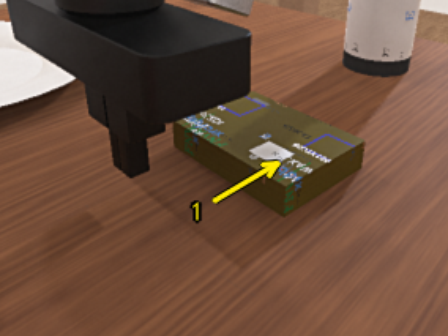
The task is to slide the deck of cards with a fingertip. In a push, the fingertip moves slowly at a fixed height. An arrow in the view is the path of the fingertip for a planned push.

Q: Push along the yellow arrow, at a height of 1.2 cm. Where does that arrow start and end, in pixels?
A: From [215, 200] to [277, 163]

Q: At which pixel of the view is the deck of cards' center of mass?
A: [265, 143]

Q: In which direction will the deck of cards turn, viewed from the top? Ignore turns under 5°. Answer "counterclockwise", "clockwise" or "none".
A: counterclockwise
